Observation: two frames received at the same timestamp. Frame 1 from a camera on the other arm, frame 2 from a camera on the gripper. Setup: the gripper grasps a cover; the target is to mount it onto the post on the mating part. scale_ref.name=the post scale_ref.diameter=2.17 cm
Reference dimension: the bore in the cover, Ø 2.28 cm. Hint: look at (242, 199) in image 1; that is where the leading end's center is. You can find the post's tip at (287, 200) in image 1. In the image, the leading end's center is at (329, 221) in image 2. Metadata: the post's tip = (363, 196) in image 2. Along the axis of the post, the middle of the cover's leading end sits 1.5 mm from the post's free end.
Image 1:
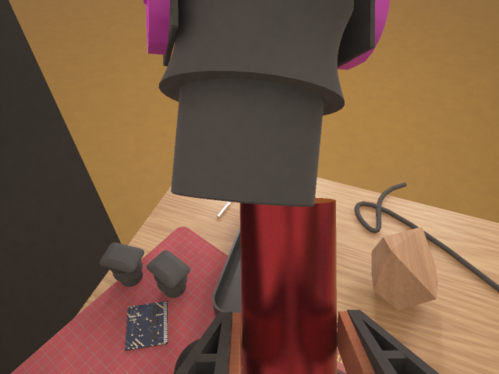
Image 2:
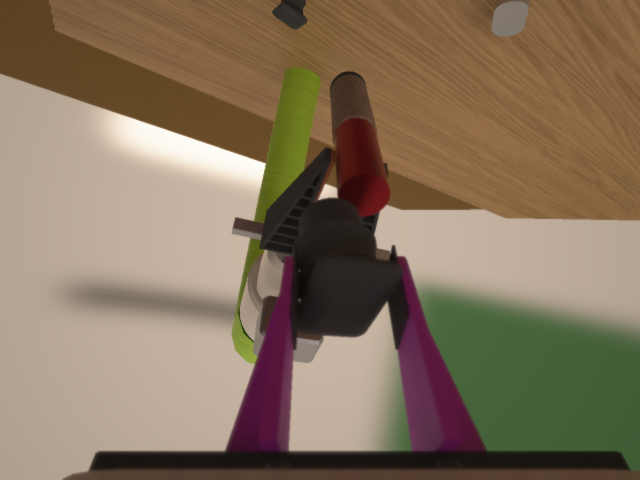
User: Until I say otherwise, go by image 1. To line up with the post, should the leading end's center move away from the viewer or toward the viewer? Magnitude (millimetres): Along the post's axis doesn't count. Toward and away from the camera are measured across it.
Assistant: 16.1 mm away
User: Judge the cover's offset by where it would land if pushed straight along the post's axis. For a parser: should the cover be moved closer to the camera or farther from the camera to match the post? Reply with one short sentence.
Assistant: It should be moved farther from the camera.
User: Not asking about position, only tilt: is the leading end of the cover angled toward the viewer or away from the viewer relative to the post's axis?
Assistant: Toward
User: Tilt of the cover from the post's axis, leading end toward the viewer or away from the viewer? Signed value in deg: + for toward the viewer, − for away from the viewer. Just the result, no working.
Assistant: 2
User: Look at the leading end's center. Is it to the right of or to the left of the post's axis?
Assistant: Left
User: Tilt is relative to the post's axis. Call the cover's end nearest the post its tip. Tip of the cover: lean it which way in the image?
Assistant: Right
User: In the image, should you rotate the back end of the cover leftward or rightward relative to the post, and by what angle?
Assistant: Leftward, 6°
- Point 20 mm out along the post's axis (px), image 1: (286, 112)
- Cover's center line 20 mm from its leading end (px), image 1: (252, 90)
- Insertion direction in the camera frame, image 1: [0.01, 1.00, 0.03]
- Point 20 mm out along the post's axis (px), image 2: (368, 229)
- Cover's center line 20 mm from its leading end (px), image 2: (335, 255)
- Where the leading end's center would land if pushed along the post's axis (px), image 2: (329, 219)
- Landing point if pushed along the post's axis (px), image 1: (243, 207)
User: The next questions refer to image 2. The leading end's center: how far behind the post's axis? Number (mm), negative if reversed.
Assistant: 10.5
